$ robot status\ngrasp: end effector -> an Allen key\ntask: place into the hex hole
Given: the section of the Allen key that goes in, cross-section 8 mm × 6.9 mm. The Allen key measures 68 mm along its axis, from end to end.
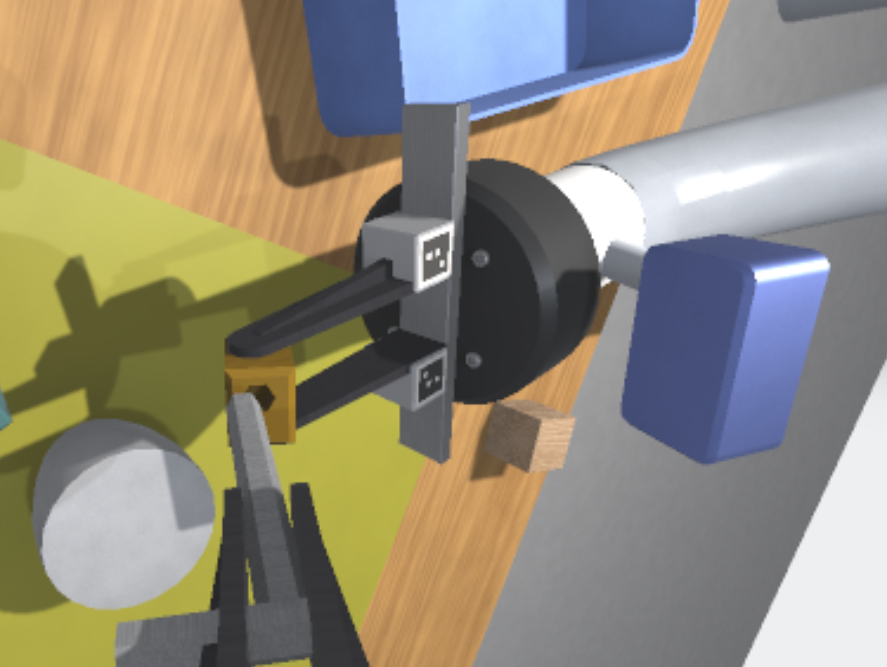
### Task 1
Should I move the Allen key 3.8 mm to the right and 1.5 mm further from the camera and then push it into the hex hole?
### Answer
Not yet. Swing the Allen key's tail end 4° to the left, pivoting on its tip. Then make that move, and guide it straight in.
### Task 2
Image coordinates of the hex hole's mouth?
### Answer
(258, 398)
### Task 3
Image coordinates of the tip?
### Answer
(242, 405)
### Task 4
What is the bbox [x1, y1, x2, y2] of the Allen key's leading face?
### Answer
[228, 393, 256, 417]
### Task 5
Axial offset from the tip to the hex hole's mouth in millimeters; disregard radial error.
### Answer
5.9 mm
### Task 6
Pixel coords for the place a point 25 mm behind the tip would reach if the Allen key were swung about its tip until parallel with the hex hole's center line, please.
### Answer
(245, 467)
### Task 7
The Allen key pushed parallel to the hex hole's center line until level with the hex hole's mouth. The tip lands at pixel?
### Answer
(242, 394)
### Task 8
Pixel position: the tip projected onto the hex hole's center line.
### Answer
(259, 410)
